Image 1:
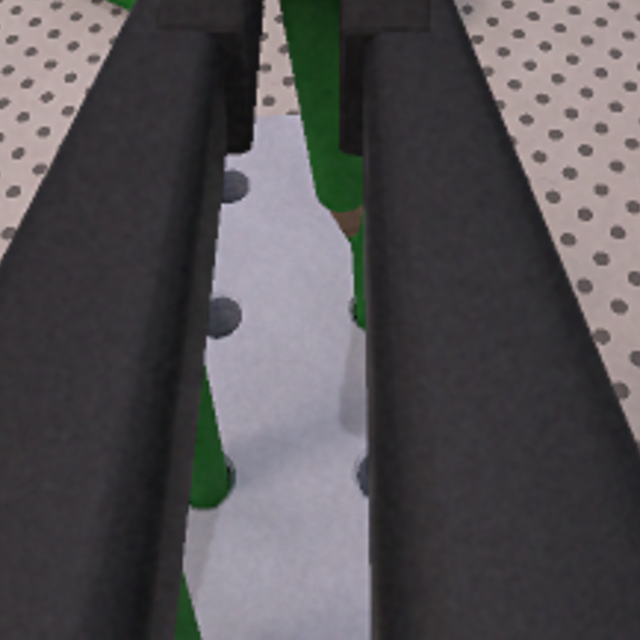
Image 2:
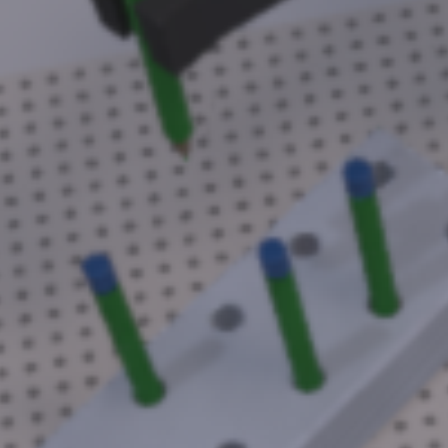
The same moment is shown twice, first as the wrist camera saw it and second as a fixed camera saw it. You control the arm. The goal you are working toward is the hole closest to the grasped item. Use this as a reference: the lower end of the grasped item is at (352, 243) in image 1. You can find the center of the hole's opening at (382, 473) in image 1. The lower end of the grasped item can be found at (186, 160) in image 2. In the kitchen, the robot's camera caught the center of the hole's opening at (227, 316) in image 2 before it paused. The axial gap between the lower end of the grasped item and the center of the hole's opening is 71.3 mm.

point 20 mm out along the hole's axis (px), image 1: (379, 415)
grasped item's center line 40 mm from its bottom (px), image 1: (320, 52)
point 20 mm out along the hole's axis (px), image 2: (213, 275)
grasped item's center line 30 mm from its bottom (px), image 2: (166, 87)
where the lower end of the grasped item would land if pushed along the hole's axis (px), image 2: (237, 317)
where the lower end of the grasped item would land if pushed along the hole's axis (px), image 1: (369, 483)
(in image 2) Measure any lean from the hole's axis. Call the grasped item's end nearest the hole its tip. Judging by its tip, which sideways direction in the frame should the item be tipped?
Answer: Right
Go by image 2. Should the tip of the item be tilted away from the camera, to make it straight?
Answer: No
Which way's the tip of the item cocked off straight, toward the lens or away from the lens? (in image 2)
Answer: Away
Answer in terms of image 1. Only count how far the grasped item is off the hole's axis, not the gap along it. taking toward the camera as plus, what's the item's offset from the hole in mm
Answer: +1.7 mm
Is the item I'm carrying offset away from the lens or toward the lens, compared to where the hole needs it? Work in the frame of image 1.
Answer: It's offset toward the lens.
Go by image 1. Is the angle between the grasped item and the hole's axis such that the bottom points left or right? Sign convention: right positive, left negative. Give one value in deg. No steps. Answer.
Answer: 4
